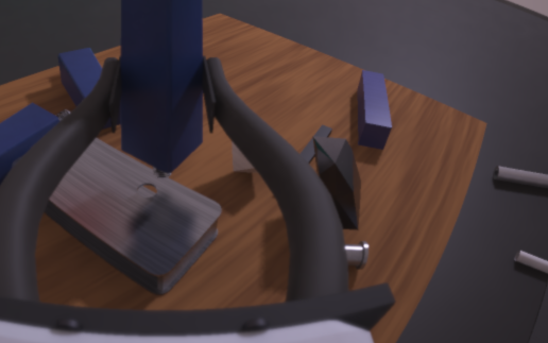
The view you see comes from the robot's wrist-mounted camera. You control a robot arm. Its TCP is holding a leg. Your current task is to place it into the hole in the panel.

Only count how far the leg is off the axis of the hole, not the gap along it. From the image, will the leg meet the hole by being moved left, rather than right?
Yes
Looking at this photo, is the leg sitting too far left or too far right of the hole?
It's sitting too far right.
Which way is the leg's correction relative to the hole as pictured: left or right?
Left
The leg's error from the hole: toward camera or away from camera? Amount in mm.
Away from camera, 3.1 mm.
